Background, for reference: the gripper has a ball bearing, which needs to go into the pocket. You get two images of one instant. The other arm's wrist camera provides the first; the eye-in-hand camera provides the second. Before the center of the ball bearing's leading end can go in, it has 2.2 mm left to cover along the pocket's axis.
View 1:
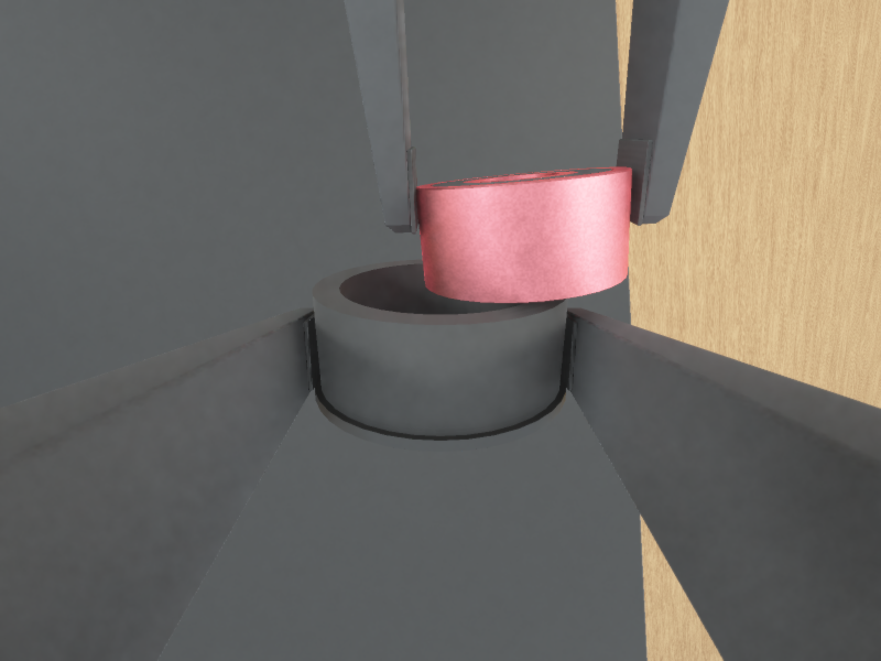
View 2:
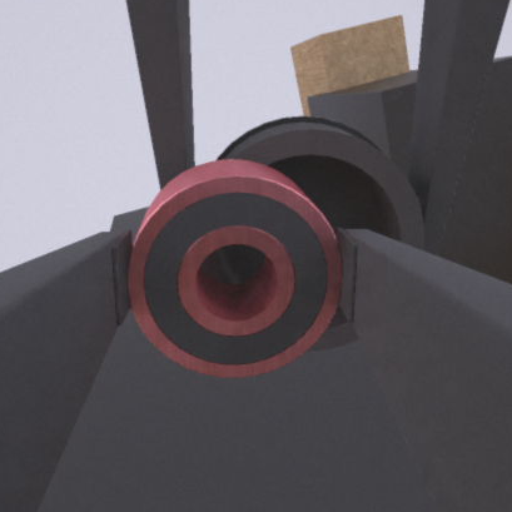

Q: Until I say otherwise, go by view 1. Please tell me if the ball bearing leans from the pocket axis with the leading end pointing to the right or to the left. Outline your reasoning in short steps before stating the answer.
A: Leading end at [522, 274]
20 mm back along its center line: [519, 181]
If it were straight, that would be at [528, 181]
The difference has a component of 8.9 px to the left
At about 4.78 px/mm, that's 8.9 / 4.78 = 1.9 mm
Its back end leans asin(1.9 / 20) = 5° that way, so its leading end points to the right
=> Right
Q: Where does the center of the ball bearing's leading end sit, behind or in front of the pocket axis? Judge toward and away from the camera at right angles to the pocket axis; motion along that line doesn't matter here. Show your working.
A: View 1: leading end at [522, 274], pocket at [440, 283]
View 2: leading end at [231, 251], pocket at [307, 248]
Let g be the gap along the axis, d the offset away from view 1's camera, and s the offset to the right in view 1
s ≈ 18.4 mm
In view 1 it looks 2.2 mm out along the axis: 0.97 g + 0.25 d - 0.02 s = 2.2
In view 2 it looks -4.8 mm out along the axis: 0.31 g + 0.87 d - 0.39 s = -4.8
Solving: g = 2.1 mm, d = 2.0 mm
=> Behind
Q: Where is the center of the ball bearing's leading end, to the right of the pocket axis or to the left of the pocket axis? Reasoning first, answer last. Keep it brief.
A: Leading end at [522, 274], pocket at [440, 283]
Gap along the axis ≈ 2.2 mm
Pushed straight in, it lands at [521, 283]
Its miss has a component of 81.3 px to the right
Scale that way ≈ 4.42 px/mm
Offset = 81.3 / 4.42 = 18.4 mm
=> Right
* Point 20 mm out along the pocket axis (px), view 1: [440, 192]
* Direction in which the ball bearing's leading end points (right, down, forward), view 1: [0.09, 0.94, 0.33]
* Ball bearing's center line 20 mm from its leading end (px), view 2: [236, 281]
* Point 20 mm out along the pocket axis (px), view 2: [316, 276]
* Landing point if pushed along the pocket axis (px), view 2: [231, 248]
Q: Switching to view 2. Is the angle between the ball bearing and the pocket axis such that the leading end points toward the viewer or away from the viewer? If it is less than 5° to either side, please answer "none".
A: none
